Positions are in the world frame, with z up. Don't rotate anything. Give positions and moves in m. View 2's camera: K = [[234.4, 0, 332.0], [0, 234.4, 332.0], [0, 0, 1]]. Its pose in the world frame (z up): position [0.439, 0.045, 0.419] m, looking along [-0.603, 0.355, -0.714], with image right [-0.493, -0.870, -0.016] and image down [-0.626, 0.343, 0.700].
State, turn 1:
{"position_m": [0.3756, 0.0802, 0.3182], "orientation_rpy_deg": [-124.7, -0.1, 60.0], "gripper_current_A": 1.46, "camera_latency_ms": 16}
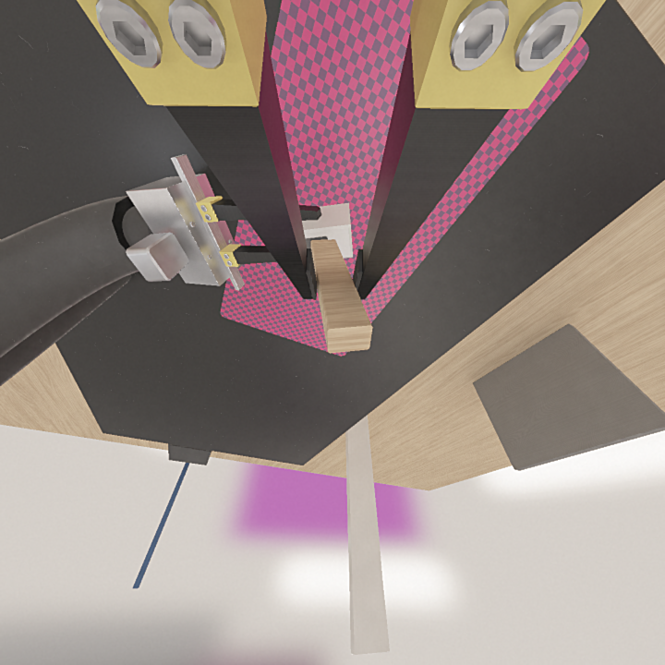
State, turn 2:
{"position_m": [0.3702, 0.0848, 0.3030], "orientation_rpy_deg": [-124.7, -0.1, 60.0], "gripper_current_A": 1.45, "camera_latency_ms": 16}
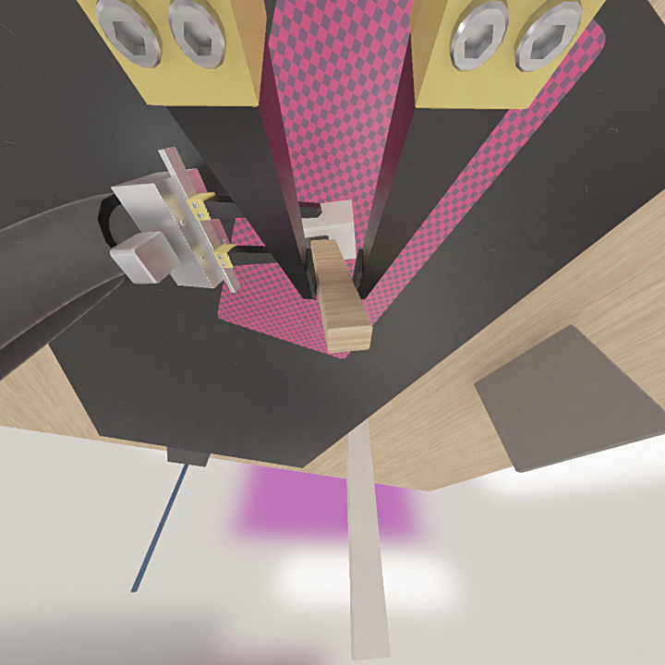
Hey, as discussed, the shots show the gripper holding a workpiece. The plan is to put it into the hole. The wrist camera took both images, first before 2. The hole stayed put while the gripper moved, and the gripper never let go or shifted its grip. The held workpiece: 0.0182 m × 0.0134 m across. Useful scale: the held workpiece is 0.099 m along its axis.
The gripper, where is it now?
[0.3702, 0.0848, 0.3030]
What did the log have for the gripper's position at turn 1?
[0.3756, 0.0802, 0.3182]
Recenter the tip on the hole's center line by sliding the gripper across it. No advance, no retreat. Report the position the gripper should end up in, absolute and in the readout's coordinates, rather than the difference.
[0.3710, 0.0907, 0.3030]
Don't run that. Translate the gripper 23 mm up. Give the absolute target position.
[0.3702, 0.0848, 0.3260]
